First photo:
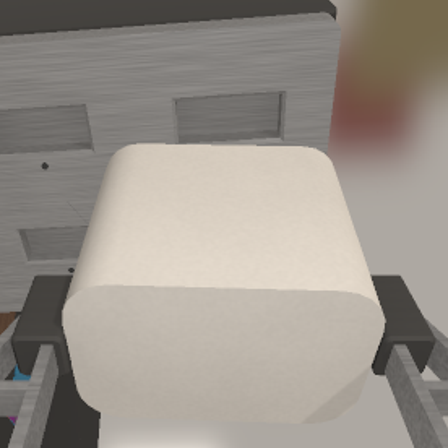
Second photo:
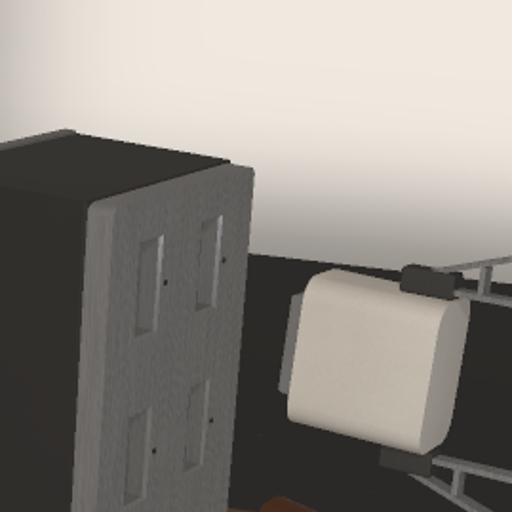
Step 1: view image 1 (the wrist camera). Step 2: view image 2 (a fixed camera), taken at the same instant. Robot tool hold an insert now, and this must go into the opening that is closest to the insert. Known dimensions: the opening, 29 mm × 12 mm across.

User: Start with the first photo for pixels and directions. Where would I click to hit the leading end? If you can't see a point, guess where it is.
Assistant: (217, 195)
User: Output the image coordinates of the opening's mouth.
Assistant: (228, 120)
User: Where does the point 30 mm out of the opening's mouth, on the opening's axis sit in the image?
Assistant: (235, 167)
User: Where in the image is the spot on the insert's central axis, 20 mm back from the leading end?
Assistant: (218, 253)
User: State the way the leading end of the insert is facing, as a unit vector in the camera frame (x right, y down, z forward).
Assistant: [0.04, -0.70, 0.71]
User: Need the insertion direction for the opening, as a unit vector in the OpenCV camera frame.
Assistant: [0.02, -0.67, 0.74]
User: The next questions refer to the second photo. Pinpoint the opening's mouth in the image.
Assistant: (148, 288)
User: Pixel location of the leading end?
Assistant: (292, 339)
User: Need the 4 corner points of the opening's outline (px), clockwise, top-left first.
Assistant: (141, 245), (161, 238), (155, 330), (135, 339)
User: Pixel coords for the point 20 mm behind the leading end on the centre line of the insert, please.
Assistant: (357, 355)
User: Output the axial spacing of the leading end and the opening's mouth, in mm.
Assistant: 50
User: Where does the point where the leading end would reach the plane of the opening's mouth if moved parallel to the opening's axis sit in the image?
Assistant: (141, 306)
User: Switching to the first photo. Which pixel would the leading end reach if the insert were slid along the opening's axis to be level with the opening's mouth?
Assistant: (211, 108)
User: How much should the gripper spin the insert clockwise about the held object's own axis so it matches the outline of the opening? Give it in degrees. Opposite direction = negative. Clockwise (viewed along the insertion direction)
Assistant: -4
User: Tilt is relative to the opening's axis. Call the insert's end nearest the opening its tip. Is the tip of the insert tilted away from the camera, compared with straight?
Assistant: No
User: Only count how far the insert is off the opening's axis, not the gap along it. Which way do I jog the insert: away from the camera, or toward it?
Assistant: away
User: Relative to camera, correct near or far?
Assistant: Far
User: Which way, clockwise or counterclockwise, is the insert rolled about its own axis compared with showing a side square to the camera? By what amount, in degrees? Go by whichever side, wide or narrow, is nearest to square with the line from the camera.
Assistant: 3° clockwise
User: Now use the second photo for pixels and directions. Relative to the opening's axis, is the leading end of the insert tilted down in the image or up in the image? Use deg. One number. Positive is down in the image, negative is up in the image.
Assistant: -1
